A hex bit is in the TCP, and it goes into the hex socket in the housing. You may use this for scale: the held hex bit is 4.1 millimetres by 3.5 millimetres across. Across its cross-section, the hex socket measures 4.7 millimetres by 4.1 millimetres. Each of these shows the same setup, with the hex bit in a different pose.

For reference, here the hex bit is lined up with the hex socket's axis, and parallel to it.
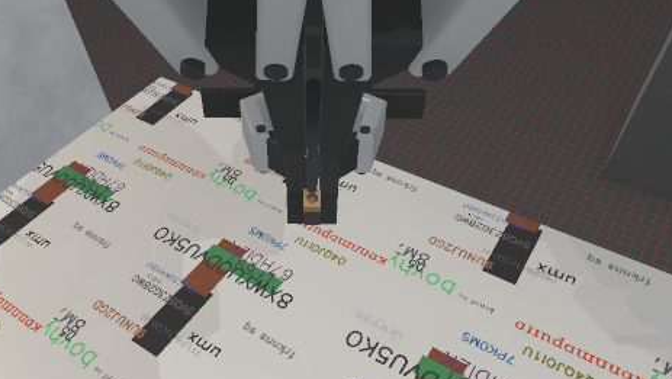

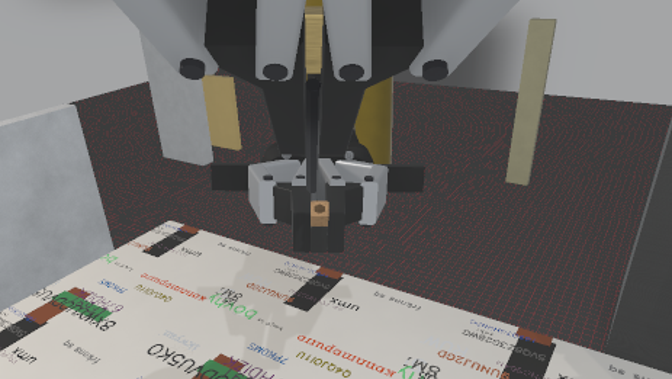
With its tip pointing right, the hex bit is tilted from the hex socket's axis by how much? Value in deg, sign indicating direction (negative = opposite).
0
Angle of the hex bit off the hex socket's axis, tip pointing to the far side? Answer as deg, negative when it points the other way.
21
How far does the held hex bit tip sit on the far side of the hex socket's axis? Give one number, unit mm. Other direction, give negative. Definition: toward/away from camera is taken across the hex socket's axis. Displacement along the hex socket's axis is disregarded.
1.2
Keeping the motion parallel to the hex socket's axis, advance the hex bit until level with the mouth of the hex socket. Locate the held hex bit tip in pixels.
(311, 206)

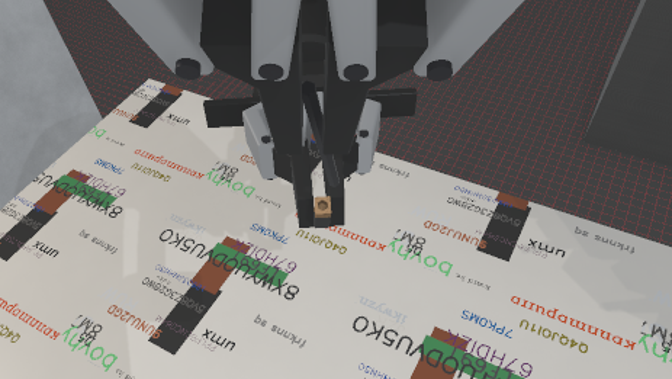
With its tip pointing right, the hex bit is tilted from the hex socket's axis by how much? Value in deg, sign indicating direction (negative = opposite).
8
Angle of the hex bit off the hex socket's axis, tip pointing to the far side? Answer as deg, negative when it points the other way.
1
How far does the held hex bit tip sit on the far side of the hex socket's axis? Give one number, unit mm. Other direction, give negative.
0.6
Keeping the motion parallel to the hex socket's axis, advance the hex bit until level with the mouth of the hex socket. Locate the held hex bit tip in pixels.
(331, 204)

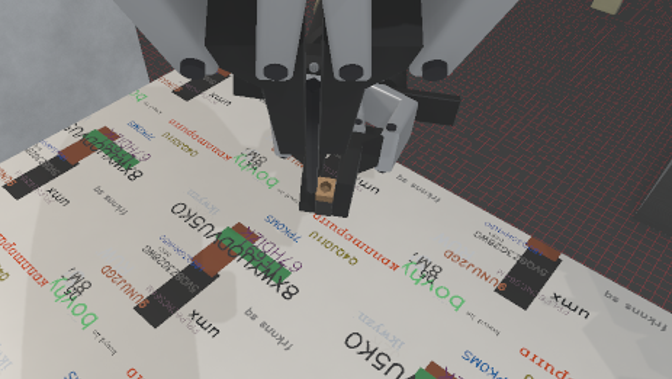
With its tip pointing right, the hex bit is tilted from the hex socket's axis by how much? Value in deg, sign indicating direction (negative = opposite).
0
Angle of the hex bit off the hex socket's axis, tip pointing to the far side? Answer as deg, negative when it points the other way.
0
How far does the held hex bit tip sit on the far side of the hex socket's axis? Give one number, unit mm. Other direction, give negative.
-2.8
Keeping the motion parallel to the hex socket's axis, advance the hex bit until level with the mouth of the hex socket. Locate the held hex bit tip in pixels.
(312, 193)
